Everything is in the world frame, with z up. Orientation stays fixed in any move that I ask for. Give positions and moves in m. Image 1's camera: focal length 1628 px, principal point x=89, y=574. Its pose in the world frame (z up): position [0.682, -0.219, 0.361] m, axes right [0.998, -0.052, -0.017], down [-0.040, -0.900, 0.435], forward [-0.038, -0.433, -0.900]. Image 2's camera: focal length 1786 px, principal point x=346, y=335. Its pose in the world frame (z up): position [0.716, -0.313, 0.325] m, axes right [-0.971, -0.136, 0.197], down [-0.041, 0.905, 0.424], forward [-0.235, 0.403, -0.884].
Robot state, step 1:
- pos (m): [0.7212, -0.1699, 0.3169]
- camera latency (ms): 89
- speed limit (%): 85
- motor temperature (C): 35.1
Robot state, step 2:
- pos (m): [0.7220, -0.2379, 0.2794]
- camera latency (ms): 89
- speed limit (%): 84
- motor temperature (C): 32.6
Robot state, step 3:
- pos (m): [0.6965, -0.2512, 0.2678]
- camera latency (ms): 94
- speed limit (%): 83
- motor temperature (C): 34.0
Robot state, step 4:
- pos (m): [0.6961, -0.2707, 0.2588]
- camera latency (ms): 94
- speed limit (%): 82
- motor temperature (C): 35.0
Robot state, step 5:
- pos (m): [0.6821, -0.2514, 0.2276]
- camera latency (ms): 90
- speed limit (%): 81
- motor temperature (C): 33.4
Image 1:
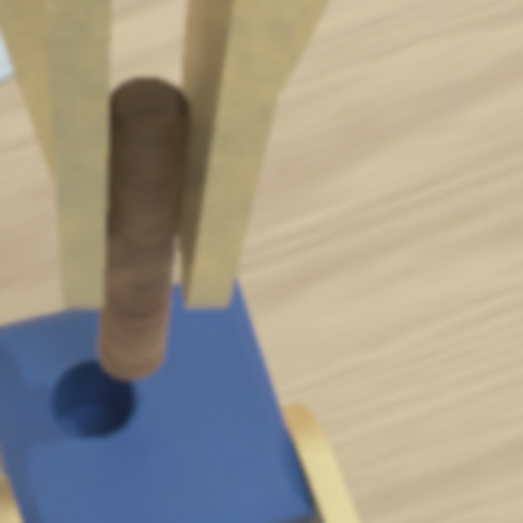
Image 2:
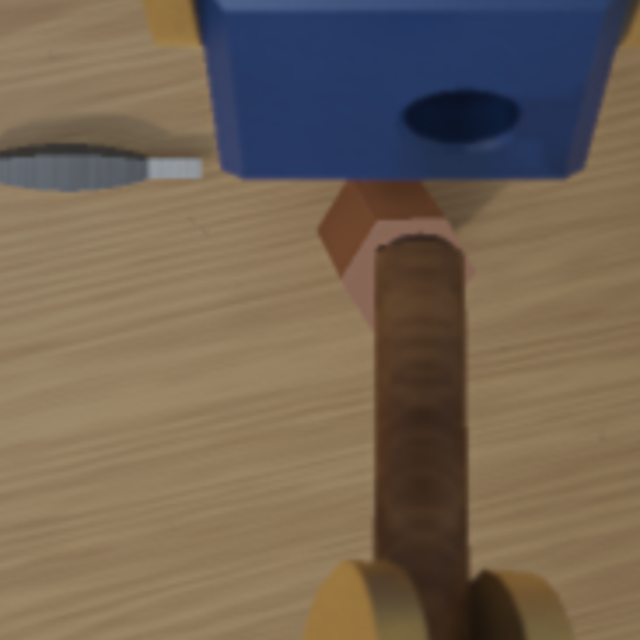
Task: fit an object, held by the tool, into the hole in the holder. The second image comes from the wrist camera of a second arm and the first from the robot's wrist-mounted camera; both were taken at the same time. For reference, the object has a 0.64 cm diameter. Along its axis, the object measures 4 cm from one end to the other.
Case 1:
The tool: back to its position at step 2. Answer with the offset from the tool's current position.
[0.0399, 0.0135, 0.0518]

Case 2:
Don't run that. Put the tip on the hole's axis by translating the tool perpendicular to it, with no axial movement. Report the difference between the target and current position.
[-0.0035, 0.0004, -0.0001]
